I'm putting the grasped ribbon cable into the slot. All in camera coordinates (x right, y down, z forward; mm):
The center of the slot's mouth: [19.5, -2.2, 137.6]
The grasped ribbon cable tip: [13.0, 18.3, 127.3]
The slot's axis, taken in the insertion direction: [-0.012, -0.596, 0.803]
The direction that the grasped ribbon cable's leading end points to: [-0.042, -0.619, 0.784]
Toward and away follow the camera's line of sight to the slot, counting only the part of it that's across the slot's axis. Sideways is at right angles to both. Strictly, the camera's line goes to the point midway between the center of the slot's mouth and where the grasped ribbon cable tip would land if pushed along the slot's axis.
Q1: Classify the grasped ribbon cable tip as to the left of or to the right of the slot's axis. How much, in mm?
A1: 9 mm left

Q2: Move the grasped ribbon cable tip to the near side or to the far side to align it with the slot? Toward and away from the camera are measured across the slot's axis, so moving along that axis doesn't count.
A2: near side

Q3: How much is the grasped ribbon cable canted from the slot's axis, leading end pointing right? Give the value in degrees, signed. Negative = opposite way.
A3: -1

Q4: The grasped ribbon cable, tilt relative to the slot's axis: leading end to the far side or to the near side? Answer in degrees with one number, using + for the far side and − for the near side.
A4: -2
